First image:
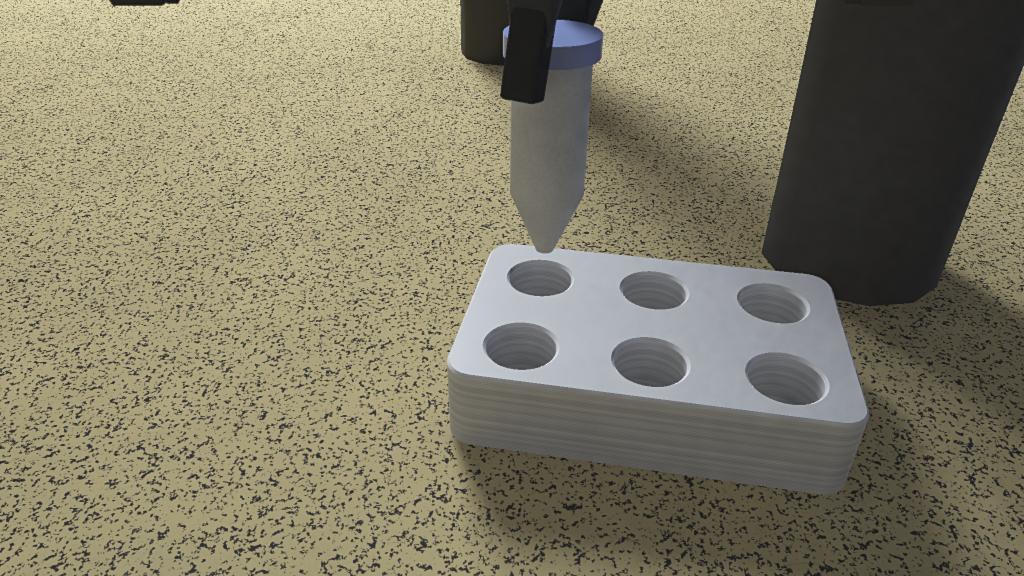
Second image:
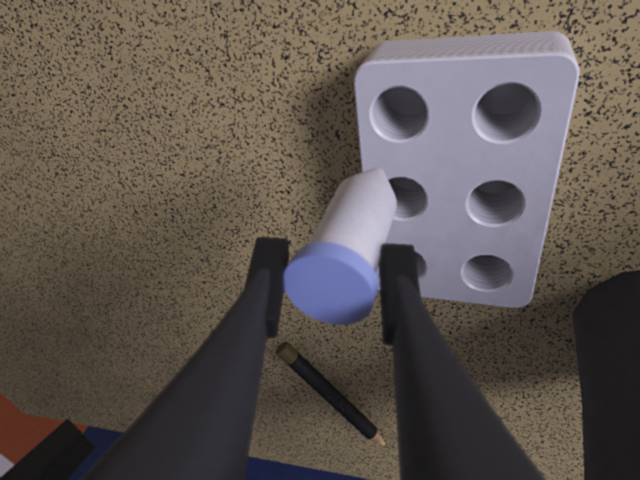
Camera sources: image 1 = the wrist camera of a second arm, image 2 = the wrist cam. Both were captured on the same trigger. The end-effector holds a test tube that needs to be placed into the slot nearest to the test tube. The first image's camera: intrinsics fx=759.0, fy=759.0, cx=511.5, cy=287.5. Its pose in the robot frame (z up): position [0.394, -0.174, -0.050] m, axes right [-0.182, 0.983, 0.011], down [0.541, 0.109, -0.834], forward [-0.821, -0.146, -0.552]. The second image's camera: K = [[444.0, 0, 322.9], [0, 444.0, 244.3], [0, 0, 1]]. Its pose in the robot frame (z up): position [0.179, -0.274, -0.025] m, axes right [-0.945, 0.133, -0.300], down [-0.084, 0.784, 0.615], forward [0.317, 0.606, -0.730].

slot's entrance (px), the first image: (521, 345)
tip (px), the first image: (544, 249)
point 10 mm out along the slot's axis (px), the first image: (521, 318)
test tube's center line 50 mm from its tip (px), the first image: (551, 72)
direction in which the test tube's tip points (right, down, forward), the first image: [-0.01, 0.83, 0.55]
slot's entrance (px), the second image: (398, 115)
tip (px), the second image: (377, 173)
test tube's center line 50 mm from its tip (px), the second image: (337, 267)
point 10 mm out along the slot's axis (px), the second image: (394, 125)
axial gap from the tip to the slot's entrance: 35.8 mm
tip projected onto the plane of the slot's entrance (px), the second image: (396, 130)
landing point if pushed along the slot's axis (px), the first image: (540, 350)

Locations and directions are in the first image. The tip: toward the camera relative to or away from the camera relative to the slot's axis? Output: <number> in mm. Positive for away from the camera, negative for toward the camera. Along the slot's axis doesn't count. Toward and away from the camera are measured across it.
-2.1

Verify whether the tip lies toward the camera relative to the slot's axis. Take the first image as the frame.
yes

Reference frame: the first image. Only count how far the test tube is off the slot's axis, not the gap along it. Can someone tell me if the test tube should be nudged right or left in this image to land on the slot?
It should be nudged left.
